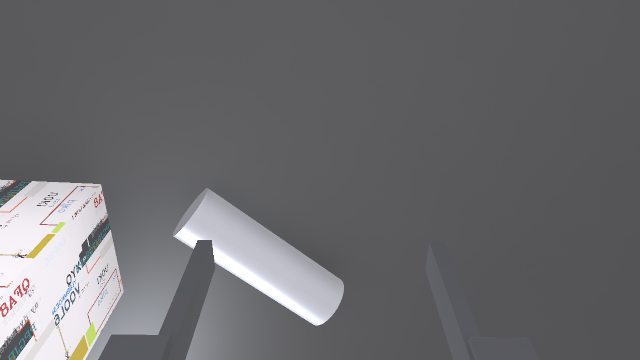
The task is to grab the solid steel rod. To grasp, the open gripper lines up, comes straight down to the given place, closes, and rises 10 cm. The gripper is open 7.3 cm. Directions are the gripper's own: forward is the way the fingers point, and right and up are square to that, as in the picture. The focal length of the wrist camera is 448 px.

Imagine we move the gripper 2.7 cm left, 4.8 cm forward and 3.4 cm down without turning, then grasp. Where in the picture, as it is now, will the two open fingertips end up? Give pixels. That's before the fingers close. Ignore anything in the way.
[186, 247] and [340, 248]

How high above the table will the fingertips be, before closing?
0.5 cm

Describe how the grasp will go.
It's held firmly, and lifts cleanly.
